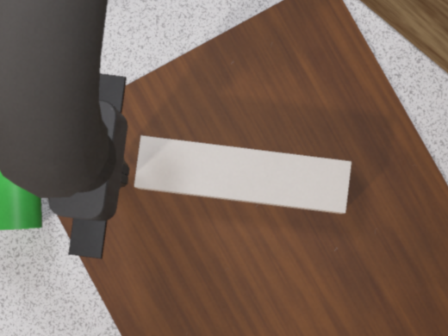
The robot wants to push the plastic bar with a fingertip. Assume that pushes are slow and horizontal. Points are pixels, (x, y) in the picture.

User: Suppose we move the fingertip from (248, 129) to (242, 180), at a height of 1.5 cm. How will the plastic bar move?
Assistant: It slides along with almost no turn.
